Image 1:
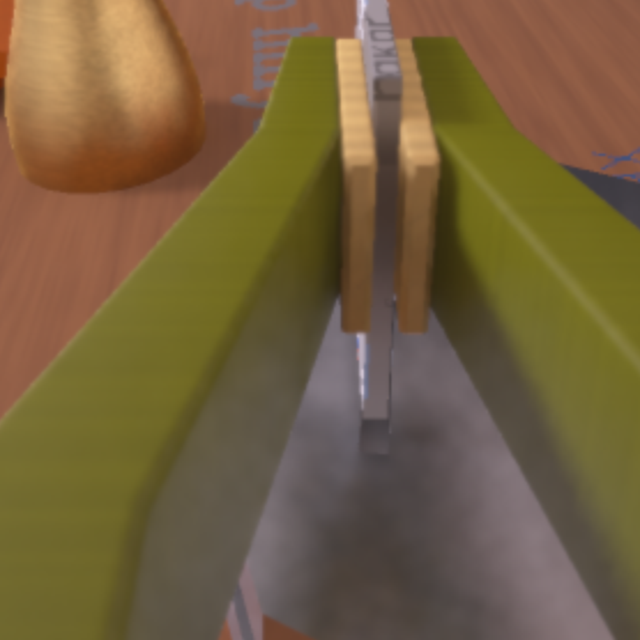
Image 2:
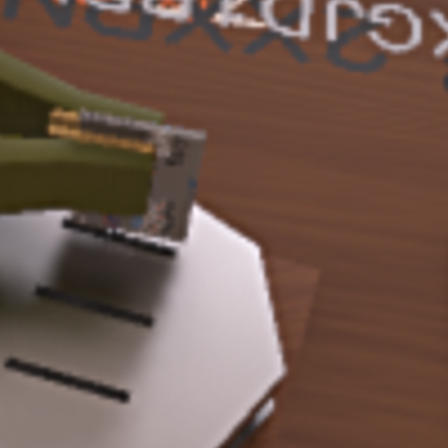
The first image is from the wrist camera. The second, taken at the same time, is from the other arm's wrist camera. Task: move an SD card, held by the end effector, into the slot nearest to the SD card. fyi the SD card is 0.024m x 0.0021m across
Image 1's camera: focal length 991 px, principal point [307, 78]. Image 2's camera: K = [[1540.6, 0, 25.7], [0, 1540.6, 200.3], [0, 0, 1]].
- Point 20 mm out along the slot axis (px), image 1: [385, 172]
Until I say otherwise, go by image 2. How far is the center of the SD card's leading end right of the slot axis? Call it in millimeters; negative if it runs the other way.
1.6
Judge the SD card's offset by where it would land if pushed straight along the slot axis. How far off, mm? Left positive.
-1.6 mm
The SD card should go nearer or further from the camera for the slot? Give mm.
Nearer, 0.9 mm.
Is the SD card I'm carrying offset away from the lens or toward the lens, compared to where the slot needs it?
It's offset away from the lens.
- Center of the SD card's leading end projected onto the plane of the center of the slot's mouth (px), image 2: [127, 235]
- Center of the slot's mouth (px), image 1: [378, 354]
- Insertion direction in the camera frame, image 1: [0.00, 0.91, 0.43]
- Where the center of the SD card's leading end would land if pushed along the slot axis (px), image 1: [366, 343]
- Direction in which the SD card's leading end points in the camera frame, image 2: [-0.03, 0.62, 0.78]
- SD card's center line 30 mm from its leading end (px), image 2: [141, 132]
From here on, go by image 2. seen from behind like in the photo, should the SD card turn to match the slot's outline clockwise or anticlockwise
clockwise
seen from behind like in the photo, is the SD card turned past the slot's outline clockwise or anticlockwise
anticlockwise
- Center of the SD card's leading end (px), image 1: [367, 327]
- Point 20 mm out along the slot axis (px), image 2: [127, 175]
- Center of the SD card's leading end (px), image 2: [128, 229]
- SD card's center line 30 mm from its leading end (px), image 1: [376, 36]
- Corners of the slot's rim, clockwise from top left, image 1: [370, 275], [395, 277], [388, 454], [357, 451]
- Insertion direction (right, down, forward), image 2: [-0.03, 0.62, 0.78]
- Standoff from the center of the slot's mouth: 2.0 mm
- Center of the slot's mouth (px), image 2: [119, 237]
